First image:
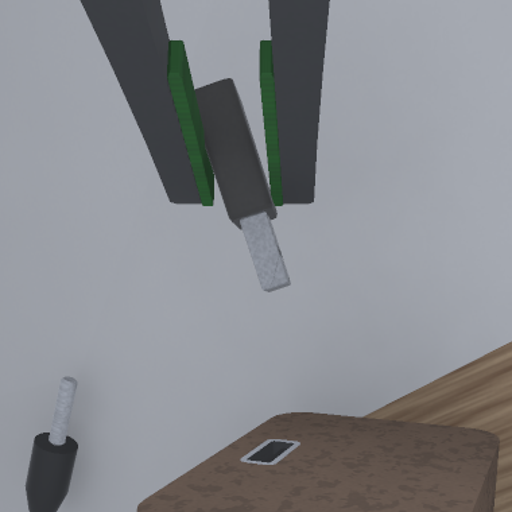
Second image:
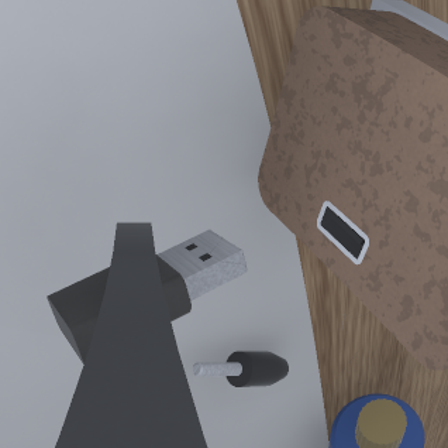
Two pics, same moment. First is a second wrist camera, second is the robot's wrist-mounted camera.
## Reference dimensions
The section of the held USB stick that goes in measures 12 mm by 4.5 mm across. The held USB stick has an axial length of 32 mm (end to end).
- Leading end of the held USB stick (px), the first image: (277, 287)
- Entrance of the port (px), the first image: (271, 451)
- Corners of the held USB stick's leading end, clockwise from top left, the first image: (262, 291), (288, 282), (291, 285), (268, 292)
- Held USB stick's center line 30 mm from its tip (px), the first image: (220, 112)
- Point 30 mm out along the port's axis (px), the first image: (268, 286)
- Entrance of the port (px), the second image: (342, 232)
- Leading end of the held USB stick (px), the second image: (228, 249)
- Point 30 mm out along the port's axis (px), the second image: (227, 258)
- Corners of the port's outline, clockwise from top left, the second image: (327, 205), (365, 240), (357, 260), (319, 224)
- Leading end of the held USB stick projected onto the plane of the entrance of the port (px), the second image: (343, 224)
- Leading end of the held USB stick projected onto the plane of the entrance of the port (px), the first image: (279, 451)

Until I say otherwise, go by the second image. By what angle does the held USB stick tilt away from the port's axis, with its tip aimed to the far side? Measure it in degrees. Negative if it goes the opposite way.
-14

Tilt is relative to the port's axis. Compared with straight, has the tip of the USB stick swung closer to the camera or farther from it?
closer

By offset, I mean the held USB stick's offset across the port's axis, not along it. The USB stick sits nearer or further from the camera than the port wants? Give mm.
Nearer, 1 mm.

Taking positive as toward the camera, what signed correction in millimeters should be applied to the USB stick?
-1 mm

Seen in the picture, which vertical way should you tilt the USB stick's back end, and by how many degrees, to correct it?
Up, 13°

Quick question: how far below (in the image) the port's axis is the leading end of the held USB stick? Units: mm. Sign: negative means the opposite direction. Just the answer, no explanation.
-1

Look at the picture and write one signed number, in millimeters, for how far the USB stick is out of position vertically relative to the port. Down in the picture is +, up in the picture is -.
-1 mm

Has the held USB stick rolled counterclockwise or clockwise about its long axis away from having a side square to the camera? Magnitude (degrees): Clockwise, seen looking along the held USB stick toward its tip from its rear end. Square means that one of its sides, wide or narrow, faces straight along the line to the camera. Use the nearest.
Clockwise, 31°

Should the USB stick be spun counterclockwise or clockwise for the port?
Clockwise

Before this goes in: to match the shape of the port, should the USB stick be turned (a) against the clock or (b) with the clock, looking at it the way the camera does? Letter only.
b

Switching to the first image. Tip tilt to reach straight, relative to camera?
9° away from the camera.
